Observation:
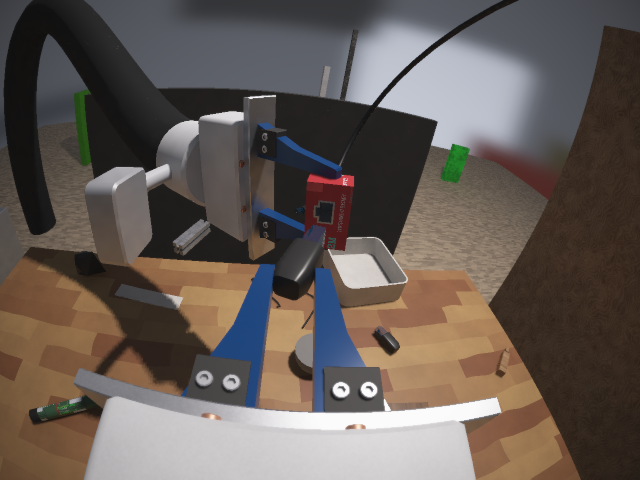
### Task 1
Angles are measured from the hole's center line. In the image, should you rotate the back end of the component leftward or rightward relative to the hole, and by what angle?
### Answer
Rightward, 12°
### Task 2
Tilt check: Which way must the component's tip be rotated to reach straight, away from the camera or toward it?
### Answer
The tip must be rotated 2° away from the camera.
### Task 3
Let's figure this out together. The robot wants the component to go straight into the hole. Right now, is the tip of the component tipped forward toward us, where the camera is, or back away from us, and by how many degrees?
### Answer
Forward toward us, 2 degrees.
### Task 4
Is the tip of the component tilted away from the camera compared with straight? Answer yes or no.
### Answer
no
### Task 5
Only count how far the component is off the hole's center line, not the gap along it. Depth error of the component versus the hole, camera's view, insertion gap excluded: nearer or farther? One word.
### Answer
farther
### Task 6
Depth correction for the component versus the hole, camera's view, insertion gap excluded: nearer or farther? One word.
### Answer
nearer
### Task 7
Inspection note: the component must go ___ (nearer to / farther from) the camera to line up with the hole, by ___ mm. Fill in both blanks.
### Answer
Nearer to, 1.0 mm
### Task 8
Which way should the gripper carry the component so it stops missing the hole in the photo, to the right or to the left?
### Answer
It should carry it to the right.
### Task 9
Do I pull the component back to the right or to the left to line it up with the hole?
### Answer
right
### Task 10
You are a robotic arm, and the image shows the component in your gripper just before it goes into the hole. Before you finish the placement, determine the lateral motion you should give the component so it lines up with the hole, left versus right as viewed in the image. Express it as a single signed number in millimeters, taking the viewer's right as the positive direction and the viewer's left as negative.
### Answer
+1.1 mm
